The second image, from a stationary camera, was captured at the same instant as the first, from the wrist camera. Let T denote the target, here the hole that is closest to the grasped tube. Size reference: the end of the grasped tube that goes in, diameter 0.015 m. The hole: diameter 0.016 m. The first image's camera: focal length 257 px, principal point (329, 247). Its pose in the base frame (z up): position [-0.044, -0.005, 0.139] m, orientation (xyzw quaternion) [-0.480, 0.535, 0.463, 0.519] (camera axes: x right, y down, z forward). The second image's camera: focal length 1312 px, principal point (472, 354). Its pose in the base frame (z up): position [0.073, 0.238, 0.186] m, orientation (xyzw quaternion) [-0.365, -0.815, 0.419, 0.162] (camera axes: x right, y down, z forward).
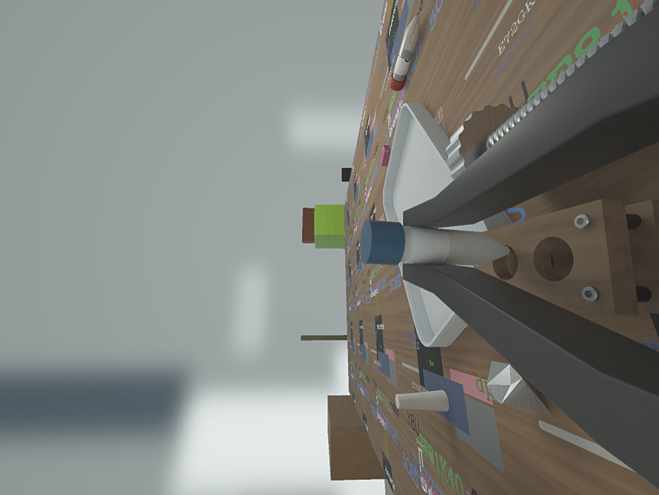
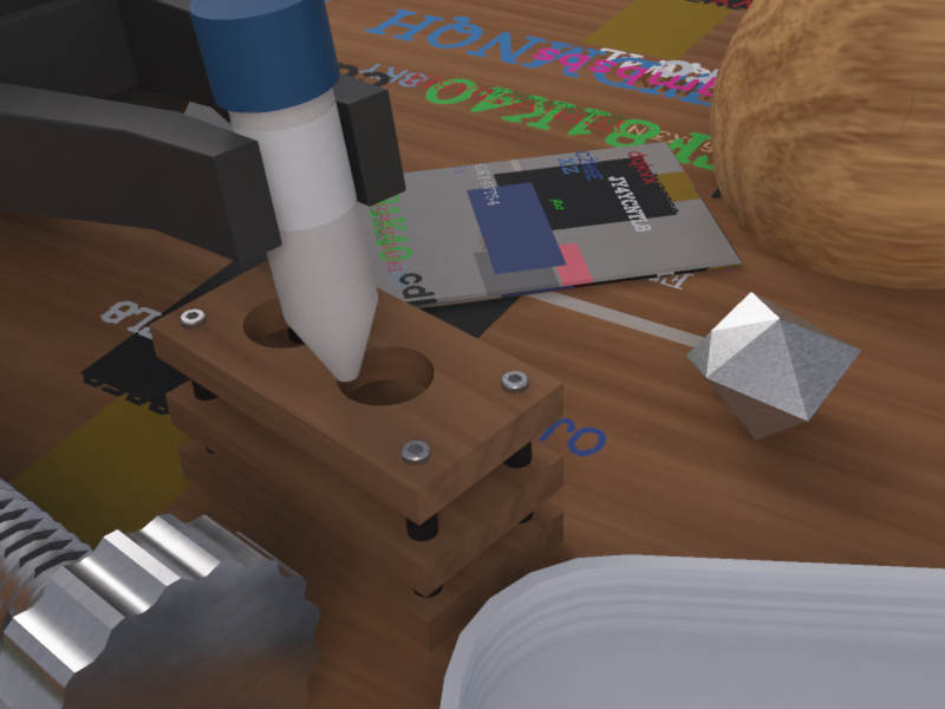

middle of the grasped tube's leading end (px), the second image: (347, 374)

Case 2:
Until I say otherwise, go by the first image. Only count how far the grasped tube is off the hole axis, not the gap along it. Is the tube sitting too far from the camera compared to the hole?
No
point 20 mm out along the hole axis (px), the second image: (374, 272)
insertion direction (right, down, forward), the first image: [1.00, 0.00, 0.03]
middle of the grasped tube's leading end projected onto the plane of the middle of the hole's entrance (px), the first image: (509, 250)
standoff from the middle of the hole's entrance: 1.3 mm
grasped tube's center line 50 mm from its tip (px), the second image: (277, 87)

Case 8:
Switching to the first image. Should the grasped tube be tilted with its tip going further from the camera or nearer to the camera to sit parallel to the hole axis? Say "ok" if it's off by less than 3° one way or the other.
nearer

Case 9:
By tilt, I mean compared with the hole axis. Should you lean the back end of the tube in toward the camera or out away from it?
away
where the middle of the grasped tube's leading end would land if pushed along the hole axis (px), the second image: (348, 381)

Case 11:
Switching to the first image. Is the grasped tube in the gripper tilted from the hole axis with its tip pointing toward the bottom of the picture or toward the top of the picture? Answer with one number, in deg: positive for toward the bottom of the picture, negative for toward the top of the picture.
3

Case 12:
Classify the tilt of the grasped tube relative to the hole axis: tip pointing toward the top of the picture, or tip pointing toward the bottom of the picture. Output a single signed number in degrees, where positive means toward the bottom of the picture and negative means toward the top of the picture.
3
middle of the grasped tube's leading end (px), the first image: (506, 250)
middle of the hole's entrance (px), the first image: (504, 262)
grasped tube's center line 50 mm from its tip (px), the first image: (397, 243)
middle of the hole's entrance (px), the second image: (385, 375)
